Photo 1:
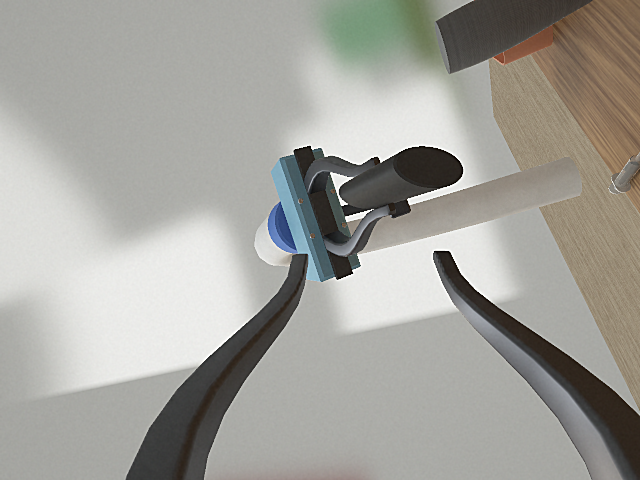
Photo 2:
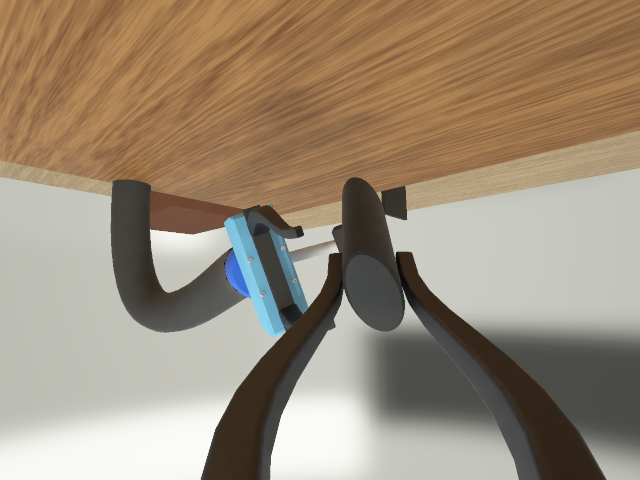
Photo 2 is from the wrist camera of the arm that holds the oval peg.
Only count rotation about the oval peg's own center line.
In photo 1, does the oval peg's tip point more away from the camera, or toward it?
toward

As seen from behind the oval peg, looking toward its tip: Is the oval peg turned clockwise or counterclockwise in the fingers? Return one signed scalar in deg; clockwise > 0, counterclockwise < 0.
-18

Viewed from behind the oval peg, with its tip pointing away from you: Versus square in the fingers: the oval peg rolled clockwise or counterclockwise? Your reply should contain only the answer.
counterclockwise

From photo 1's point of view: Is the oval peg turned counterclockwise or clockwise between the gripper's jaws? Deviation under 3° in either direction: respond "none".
clockwise
